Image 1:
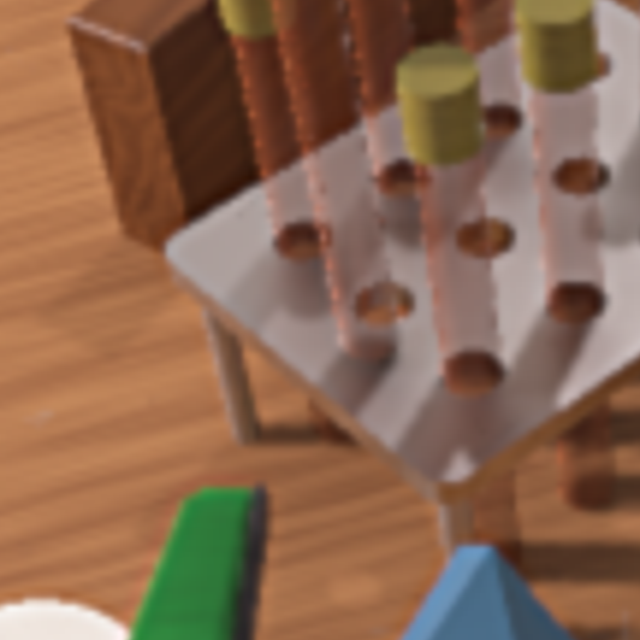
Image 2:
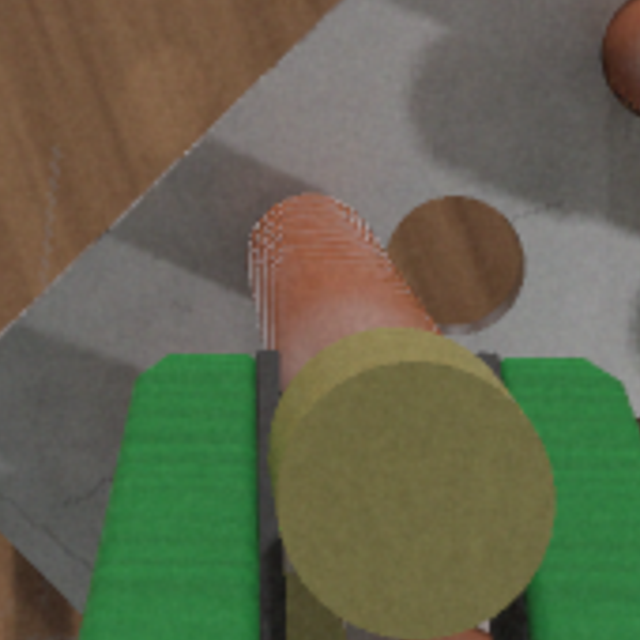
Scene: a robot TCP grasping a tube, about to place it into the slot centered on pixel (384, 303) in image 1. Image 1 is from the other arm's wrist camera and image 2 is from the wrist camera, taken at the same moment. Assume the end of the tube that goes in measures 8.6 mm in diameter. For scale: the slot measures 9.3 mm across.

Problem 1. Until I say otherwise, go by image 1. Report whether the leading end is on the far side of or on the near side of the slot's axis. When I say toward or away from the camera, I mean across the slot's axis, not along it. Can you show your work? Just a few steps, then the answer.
Leading end at [372, 341], slot at [384, 303]
Gap along the axis ≈ 1.7 mm
Pushed straight in, it lands at [373, 350]
Its miss has a component of 44.0 px to the near side
Scale that way ≈ 4.77 px/mm
Offset = 44.0 / 4.77 = 9.2 mm
So: near side
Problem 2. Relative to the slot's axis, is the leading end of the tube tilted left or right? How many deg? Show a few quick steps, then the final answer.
Leading end at [372, 341]
50 mm back along its center line: [320, 69]
If it were straight, that would be at [327, 71]
The difference has a component of 7.1 px left
At about 7.83 px/mm, that's 7.1 / 7.83 = 0.9 mm
Its tail end leans asin(0.9 / 50) = 1° that way, so its leading end points right
So: 1 deg right
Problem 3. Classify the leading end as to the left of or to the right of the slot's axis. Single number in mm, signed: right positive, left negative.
-2.6
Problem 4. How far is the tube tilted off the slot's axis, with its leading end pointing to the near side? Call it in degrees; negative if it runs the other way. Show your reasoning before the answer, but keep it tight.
Leading end at [372, 341]
50 mm back along its center line: [320, 69]
If it were straight, that would be at [327, 71]
The difference has a component of 3.2 px to the far side
At about 4.7 px/mm, that's 3.2 / 4.7 = 0.7 mm
Its tail end leans asin(0.7 / 50) = 1° that way, so its leading end points to the near side
So: 1
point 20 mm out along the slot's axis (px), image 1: [369, 204]
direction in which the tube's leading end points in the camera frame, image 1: [0.13, 0.73, 0.67]
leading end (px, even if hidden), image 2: [311, 257]
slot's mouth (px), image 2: [454, 265]
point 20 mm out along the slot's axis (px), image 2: [478, 303]
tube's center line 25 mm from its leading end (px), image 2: [327, 296]
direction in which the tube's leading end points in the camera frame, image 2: [0.03, 0.01, 1.00]
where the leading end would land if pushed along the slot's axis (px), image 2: [310, 255]
